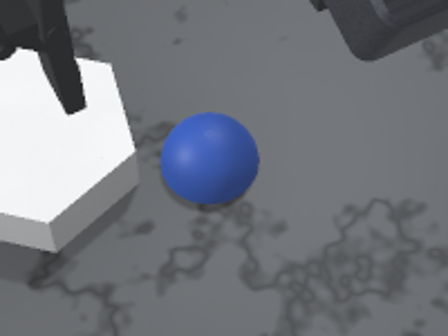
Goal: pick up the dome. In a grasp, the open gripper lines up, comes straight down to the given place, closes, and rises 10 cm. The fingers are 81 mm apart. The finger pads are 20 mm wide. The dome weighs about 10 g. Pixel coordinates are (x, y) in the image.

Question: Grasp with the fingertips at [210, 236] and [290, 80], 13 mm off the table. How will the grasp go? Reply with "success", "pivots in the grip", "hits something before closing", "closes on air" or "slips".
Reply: slips
